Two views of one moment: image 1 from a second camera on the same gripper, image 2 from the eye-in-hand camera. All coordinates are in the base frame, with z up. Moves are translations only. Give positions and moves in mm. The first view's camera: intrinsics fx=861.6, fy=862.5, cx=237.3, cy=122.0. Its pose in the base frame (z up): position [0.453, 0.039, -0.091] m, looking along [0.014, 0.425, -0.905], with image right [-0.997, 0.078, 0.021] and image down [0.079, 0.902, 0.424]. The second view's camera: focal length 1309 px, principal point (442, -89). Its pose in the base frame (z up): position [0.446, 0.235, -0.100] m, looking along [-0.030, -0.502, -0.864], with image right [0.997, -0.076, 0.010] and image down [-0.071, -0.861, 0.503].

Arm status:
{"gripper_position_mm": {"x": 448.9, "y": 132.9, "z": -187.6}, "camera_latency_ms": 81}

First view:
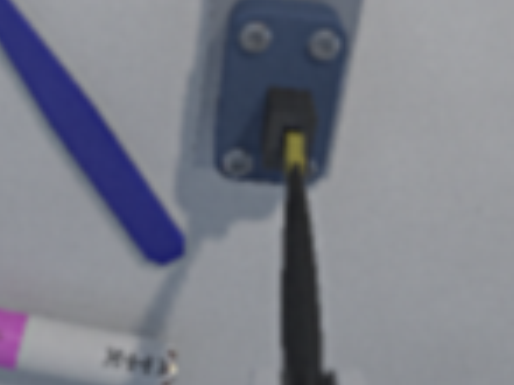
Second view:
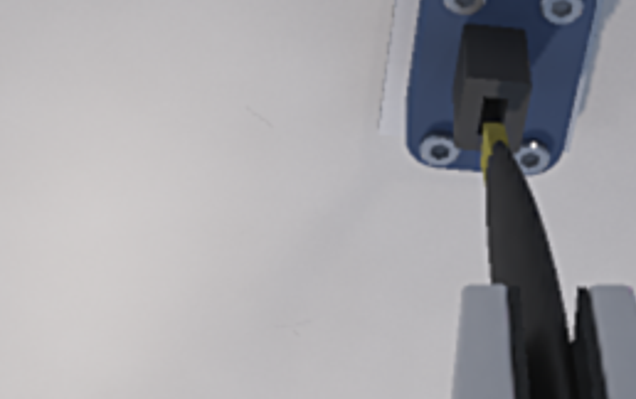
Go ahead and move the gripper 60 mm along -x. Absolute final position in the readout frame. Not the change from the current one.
{"x": 388.9, "y": 132.9, "z": -187.6}

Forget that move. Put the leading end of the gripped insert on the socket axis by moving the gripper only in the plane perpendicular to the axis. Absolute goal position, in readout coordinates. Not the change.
{"x": 449.2, "y": 134.4, "z": -187.6}

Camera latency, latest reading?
81 ms
